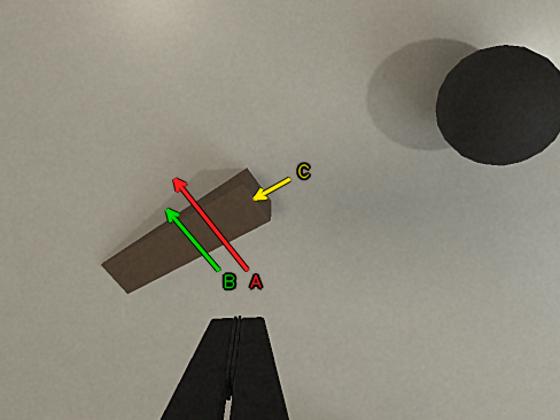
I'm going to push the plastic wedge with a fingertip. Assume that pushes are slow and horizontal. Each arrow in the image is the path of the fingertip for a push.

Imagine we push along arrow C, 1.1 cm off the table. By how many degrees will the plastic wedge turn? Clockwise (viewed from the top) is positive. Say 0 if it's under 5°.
0
